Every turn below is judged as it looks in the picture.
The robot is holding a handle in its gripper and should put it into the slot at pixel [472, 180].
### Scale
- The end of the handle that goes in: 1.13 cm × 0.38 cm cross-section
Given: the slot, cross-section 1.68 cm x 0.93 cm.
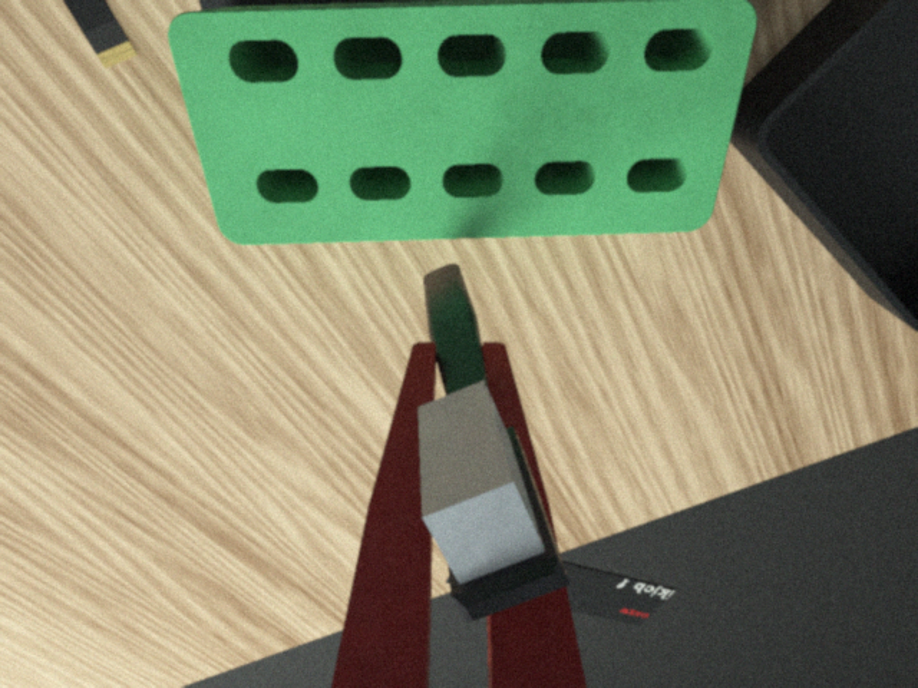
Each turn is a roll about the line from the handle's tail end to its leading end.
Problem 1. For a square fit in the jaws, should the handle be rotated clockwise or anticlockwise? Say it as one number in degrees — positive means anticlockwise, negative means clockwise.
-22
